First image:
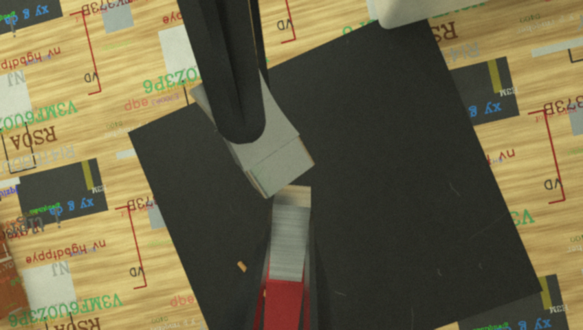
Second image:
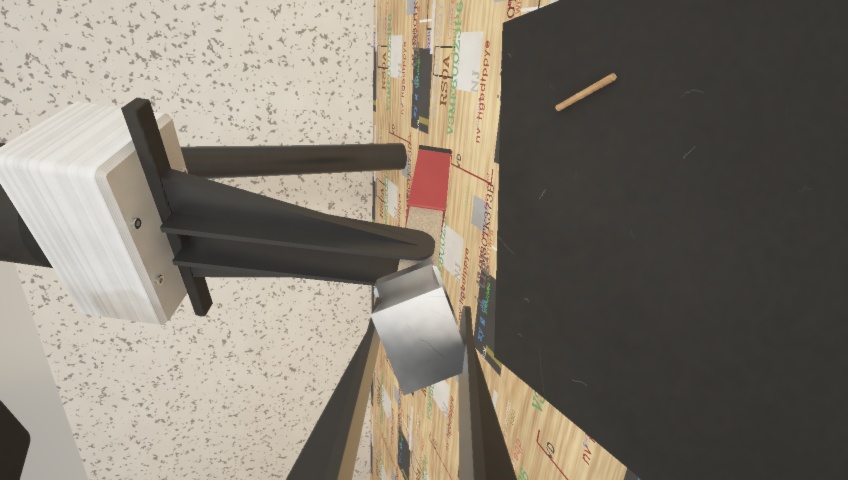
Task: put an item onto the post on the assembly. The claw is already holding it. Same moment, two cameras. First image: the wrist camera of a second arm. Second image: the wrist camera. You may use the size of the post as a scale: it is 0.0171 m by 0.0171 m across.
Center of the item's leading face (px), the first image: (282, 175)
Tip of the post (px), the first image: (292, 194)
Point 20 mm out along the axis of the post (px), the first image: (296, 157)
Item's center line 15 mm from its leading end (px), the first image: (265, 148)
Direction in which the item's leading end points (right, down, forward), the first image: [0.49, 0.81, 0.32]
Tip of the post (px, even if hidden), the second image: (414, 289)
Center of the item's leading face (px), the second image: (414, 297)
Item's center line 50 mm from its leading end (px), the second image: (422, 340)
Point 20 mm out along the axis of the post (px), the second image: (409, 325)
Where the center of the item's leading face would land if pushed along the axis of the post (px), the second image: (417, 280)
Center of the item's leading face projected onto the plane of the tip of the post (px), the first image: (281, 193)

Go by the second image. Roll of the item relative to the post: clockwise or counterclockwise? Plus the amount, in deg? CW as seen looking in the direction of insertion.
Counterclockwise, 27 deg

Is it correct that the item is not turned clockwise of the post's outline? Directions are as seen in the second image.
Yes

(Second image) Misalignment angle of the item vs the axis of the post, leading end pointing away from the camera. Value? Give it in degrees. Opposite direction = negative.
34

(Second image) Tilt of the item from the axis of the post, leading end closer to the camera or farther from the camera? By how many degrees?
Farther, 34 deg

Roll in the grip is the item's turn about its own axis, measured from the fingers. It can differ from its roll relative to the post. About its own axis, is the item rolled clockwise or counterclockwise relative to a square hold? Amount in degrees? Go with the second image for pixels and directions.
Counterclockwise, 26 deg

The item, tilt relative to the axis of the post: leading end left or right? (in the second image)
Left

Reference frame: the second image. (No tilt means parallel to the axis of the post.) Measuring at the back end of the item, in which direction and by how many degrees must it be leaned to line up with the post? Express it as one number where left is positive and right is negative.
+5°

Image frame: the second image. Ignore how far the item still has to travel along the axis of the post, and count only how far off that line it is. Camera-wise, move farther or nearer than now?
Farther

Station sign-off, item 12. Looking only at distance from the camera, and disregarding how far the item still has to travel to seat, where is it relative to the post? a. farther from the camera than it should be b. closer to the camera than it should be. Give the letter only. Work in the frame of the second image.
b
